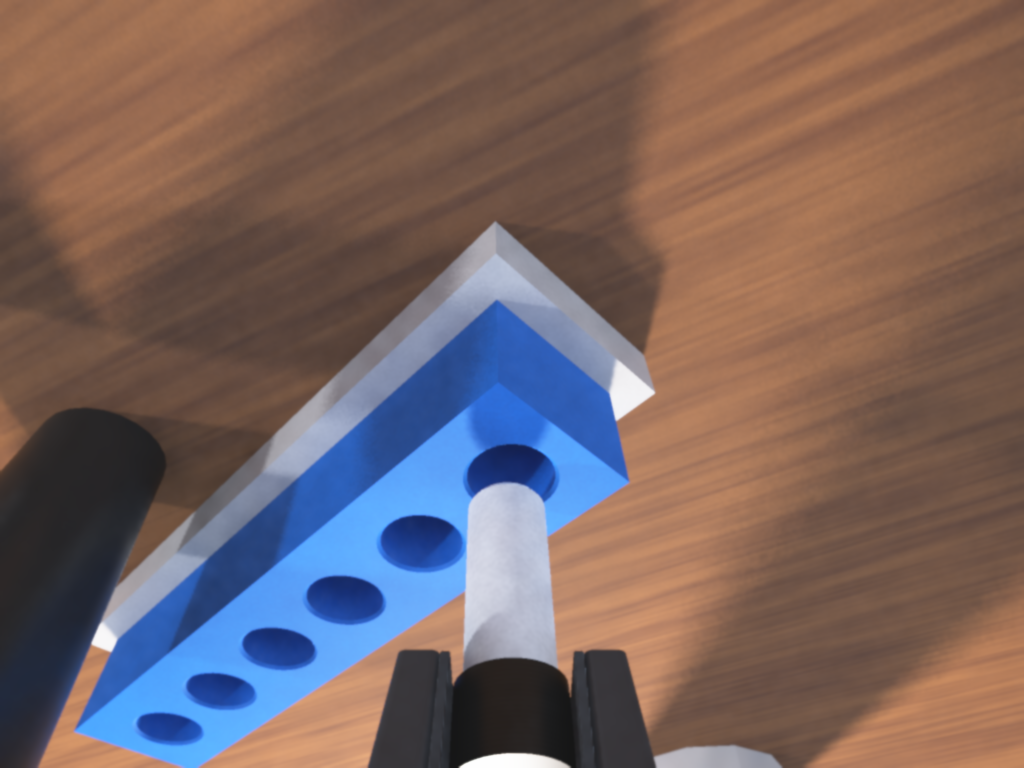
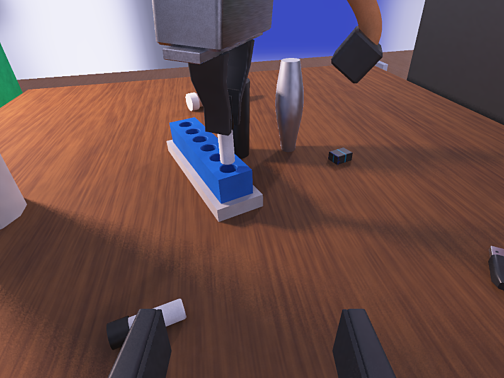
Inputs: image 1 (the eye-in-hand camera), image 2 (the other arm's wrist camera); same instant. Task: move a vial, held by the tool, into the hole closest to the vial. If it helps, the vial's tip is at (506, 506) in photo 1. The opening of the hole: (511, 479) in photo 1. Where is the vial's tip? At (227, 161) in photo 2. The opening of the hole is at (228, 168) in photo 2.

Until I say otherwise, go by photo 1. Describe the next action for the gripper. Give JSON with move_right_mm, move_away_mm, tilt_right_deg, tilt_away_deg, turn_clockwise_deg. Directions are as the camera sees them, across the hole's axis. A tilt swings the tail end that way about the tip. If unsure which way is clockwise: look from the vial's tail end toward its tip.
{"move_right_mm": 1.0, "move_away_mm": -0.5, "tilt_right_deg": 0, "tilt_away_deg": 0, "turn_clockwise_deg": 0}
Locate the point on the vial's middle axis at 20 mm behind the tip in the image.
(509, 607)
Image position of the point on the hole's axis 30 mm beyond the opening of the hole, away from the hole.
(516, 629)
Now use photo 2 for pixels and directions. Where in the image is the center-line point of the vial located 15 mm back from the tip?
(226, 146)
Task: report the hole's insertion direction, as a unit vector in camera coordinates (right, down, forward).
[0.04, 0.83, 0.56]
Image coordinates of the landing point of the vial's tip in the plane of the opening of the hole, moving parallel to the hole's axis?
(228, 167)
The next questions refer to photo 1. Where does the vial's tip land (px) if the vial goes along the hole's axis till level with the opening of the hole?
(505, 481)
